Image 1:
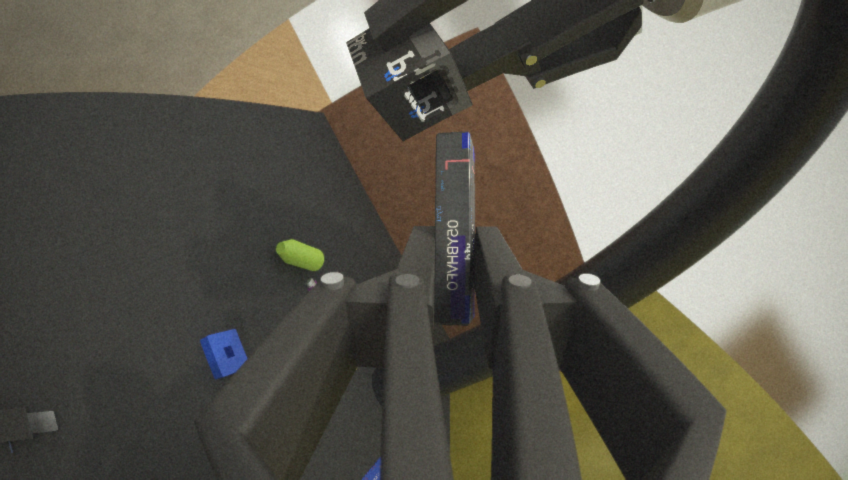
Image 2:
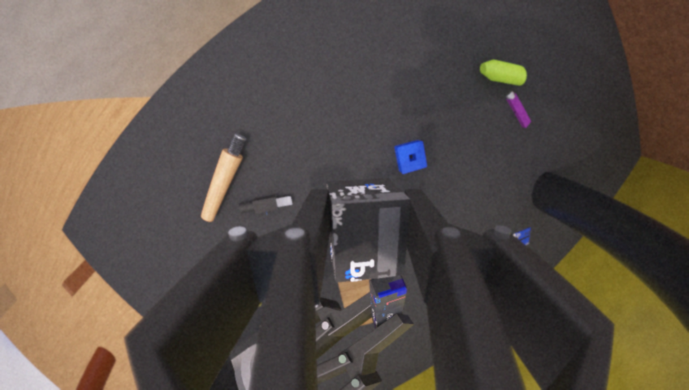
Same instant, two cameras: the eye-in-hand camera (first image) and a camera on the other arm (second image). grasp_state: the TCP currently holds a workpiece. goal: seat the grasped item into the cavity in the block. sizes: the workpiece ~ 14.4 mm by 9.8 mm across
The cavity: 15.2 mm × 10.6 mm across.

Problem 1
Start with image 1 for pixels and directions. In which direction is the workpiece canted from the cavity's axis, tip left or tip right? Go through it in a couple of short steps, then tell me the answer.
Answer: Tip at [456, 140]
50 mm back along its center line: [455, 307]
If it were straight, that would be at [529, 292]
The difference has a component of 77.3 px left
At about 3.69 px/mm, that's 77.3 / 3.69 = 20.9 mm
Its tail end leans asin(20.9 / 50) = 25° that way, so its tip points right
So: right
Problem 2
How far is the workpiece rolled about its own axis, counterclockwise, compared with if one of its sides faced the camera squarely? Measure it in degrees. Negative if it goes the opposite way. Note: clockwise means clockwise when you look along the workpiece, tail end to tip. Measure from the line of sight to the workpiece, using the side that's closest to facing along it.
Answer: 8
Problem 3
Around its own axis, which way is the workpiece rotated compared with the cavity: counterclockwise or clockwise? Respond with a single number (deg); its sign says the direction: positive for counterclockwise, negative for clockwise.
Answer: -5
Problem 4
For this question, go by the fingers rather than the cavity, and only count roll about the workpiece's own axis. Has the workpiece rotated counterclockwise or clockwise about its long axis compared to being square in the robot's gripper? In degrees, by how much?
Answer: counterclockwise, 11 degrees
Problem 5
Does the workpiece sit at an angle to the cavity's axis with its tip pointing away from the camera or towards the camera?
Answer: towards
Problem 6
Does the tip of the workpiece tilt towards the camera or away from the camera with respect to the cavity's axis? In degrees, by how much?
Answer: towards, 10 degrees
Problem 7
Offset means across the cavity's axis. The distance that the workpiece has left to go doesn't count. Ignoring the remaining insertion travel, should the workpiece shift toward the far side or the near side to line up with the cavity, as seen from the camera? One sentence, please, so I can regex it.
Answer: It should shift toward the near side.
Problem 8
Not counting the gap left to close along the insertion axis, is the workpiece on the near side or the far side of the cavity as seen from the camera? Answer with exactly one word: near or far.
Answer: far
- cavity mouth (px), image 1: [432, 95]
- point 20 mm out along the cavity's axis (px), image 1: [458, 144]
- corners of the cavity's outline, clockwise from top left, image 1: [407, 89], [440, 71], [455, 102], [425, 117]
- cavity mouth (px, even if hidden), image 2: [364, 264]
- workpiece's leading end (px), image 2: [387, 283]
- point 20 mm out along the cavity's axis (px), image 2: [364, 302]
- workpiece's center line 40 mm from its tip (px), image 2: [386, 314]
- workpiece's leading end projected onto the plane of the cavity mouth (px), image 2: [389, 261]
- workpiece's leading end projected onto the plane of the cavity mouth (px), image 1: [442, 114]
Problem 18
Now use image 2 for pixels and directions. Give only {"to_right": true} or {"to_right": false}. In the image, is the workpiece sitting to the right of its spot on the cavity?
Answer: {"to_right": true}
